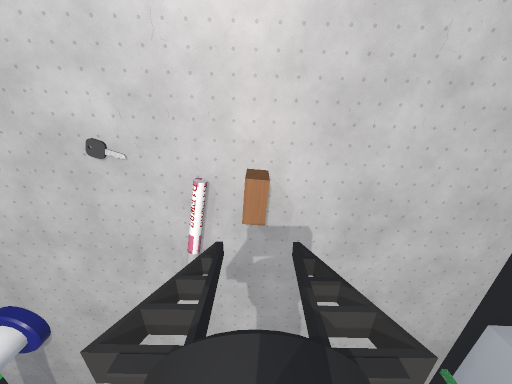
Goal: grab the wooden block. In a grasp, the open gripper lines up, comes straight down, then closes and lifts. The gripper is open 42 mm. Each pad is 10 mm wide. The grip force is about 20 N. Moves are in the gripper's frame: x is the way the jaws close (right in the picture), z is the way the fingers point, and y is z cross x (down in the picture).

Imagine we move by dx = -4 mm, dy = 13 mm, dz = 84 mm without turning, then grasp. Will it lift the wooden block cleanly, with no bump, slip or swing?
No

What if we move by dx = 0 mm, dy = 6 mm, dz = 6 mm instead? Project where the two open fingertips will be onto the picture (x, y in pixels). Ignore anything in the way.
[225, 250] and [290, 251]

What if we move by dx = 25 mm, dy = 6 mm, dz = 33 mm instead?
[263, 227] and [318, 228]

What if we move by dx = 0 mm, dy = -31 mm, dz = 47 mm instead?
[231, 176] and [285, 176]

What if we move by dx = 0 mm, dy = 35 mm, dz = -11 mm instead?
[224, 305] and [291, 306]
